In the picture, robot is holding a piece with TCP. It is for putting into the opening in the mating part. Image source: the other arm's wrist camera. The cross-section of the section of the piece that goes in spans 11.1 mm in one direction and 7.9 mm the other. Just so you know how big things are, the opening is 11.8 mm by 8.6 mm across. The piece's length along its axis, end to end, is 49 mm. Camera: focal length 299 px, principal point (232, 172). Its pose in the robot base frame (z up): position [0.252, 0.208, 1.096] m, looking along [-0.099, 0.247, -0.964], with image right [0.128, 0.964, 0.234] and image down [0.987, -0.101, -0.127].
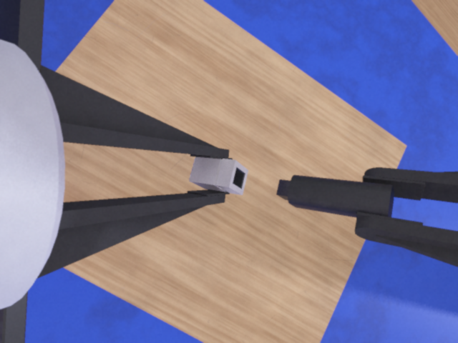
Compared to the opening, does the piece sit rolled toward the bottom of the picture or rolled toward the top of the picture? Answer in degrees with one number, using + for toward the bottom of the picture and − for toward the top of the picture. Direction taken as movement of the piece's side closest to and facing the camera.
1

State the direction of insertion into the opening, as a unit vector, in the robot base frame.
[-0.27, -0.72, -0.64]

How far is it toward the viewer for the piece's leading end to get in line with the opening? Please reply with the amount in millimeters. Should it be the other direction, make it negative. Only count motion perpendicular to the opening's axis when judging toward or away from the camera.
-9.5

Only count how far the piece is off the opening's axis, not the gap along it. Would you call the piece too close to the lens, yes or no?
Yes

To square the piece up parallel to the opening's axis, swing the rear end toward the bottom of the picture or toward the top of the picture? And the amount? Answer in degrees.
down, 1 degree

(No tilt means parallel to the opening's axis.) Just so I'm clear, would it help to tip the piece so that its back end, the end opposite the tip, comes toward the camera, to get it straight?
No

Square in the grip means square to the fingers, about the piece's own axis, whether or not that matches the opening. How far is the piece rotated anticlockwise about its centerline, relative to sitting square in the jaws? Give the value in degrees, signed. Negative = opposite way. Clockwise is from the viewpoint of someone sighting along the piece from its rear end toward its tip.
15

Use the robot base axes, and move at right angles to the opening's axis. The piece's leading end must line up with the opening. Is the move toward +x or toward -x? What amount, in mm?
-x, 2.3 mm

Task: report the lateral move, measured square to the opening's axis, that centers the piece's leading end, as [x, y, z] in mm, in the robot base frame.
[-2.3, 6.9, -6.8]

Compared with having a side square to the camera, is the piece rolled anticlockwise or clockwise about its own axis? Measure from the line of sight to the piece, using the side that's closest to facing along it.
clockwise

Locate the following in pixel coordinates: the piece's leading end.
(281, 189)

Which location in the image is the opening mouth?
(239, 178)

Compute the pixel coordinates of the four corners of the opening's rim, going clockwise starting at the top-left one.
(236, 168), (244, 174), (241, 187), (233, 182)

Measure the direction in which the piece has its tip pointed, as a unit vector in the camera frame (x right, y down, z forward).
[-0.83, -0.10, 0.54]

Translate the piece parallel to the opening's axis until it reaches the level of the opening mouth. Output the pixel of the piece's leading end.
(230, 182)

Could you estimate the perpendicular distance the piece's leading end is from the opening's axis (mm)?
9.9 mm
